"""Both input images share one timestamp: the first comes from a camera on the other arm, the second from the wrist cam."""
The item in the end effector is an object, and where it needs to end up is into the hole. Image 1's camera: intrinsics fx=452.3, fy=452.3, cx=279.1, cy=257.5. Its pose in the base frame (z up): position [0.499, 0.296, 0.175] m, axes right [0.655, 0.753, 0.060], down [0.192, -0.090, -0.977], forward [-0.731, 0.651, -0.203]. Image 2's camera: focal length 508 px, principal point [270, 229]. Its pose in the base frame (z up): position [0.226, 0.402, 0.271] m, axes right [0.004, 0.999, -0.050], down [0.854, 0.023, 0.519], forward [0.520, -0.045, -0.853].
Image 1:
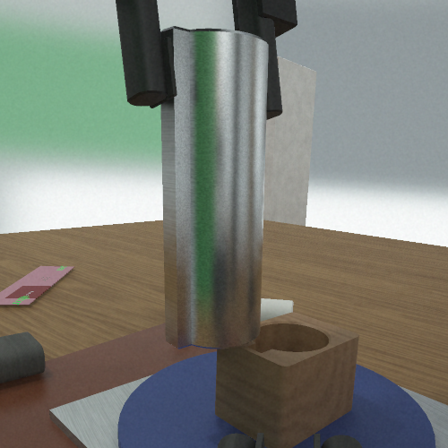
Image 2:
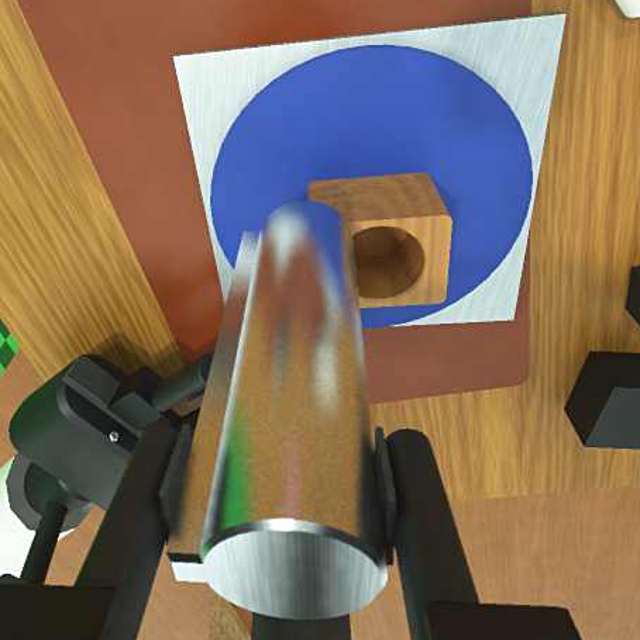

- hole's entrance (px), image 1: [290, 335]
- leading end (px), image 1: [219, 332]
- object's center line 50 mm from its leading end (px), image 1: [220, 224]
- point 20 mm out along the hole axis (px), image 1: [292, 295]
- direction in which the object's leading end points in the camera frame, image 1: [-0.04, 0.97, 0.23]
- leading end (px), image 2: [305, 239]
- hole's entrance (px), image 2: [379, 265]
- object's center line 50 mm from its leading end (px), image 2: [301, 324]
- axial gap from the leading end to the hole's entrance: 3 mm
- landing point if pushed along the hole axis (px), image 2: [305, 235]
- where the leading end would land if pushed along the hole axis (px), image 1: [219, 339]
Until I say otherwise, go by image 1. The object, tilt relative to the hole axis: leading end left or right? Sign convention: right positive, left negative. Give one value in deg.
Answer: 1
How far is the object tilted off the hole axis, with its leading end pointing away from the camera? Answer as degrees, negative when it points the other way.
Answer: 1
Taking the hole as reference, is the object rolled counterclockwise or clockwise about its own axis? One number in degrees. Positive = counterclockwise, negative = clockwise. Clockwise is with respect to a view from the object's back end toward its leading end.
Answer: -3
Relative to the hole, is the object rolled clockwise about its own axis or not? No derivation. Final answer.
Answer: yes
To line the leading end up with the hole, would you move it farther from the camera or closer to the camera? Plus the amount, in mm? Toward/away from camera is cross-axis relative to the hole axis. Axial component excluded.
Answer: farther, 9 mm
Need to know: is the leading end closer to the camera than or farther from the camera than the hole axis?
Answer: closer
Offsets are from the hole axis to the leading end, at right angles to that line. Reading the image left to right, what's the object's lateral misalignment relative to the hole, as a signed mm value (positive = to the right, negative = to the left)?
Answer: -33 mm
